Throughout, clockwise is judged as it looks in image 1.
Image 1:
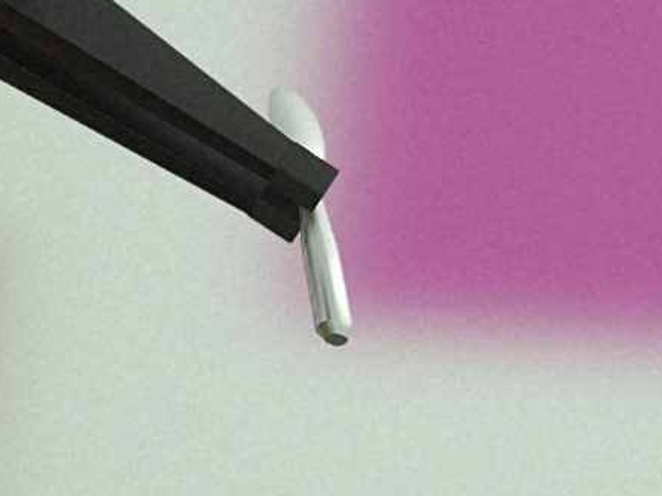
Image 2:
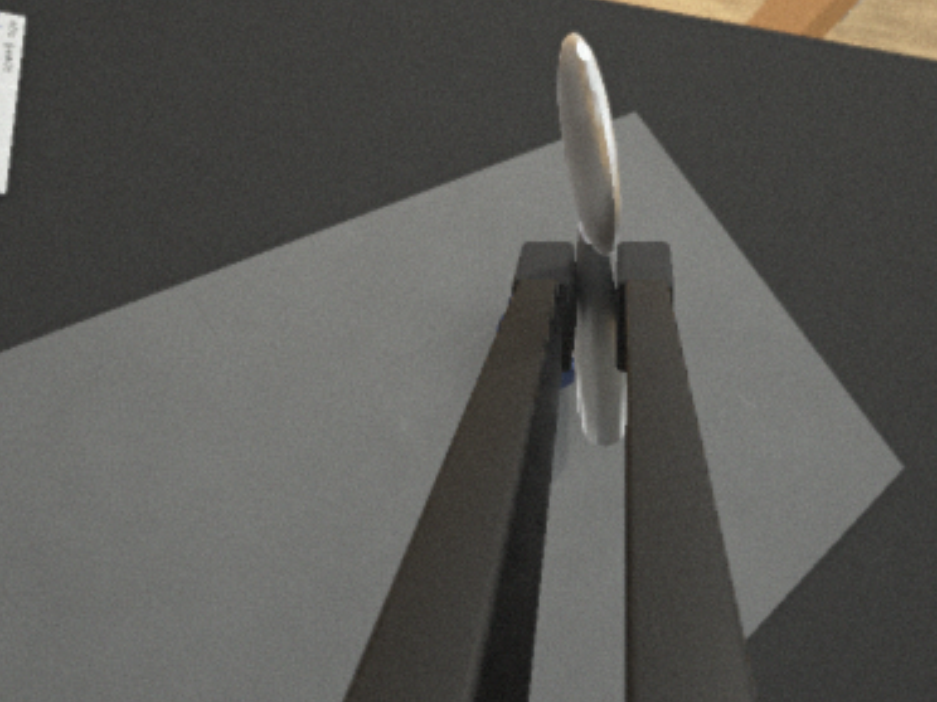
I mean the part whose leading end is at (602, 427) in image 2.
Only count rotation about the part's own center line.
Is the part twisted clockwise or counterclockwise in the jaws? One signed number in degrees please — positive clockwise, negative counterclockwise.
+17.5
